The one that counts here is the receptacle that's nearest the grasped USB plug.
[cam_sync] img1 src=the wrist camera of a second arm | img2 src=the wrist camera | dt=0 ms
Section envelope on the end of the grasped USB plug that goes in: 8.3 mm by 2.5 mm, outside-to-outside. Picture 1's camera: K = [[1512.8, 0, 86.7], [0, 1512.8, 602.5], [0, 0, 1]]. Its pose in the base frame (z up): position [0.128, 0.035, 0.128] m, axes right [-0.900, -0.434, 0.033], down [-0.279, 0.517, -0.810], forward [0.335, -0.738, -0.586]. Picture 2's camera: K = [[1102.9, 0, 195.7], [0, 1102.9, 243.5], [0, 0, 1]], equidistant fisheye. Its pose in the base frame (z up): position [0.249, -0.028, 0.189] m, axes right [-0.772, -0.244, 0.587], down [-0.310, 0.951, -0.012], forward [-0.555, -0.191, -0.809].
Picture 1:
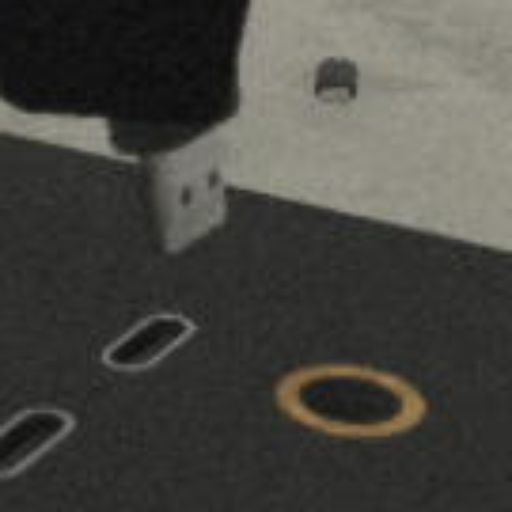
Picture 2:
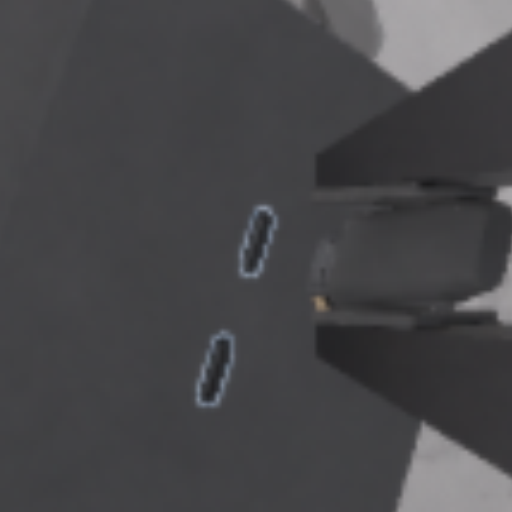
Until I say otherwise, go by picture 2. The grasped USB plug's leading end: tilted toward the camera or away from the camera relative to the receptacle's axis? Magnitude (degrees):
Away, 9.9°
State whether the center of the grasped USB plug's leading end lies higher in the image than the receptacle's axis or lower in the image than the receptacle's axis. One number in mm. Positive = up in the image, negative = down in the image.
-3
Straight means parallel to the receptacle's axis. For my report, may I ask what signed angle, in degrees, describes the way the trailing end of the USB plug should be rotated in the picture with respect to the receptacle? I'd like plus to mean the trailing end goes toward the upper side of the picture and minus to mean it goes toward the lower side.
-3.6°
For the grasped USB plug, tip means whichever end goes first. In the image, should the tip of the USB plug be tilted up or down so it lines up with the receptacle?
up
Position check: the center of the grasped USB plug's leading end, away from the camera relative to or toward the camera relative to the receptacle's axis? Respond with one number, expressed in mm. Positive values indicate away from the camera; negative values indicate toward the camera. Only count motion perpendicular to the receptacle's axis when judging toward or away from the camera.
2
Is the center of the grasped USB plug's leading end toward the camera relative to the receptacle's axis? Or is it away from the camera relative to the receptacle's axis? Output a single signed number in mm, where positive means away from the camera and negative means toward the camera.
2
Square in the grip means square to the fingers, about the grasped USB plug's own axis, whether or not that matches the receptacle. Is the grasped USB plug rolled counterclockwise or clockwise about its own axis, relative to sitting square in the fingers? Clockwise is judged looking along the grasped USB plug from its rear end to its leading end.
Clockwise
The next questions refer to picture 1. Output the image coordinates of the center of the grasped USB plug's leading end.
[187, 236]
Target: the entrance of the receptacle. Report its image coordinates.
[149, 342]
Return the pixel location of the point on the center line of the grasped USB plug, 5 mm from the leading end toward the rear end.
[180, 161]
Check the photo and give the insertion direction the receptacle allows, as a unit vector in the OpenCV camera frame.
[-0.03, 0.81, 0.59]
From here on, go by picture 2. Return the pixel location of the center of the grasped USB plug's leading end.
[320, 265]
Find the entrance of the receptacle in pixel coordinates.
[256, 242]
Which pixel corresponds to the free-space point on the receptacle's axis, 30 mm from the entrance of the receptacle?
[433, 238]
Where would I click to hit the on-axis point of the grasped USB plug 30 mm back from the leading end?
[481, 247]
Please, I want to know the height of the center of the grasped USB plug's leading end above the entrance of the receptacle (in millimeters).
9 mm
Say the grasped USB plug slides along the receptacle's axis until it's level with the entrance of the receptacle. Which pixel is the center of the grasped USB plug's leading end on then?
[271, 265]
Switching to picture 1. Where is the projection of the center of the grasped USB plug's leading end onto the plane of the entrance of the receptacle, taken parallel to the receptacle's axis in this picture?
[178, 363]
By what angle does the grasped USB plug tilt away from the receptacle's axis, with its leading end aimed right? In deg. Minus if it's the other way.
9.6
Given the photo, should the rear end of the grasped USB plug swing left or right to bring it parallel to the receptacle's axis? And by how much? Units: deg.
Right, 9.6°
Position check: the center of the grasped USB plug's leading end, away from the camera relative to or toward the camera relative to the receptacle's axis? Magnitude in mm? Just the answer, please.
Toward, 3 mm
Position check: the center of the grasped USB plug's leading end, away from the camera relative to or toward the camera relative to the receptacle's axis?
Toward
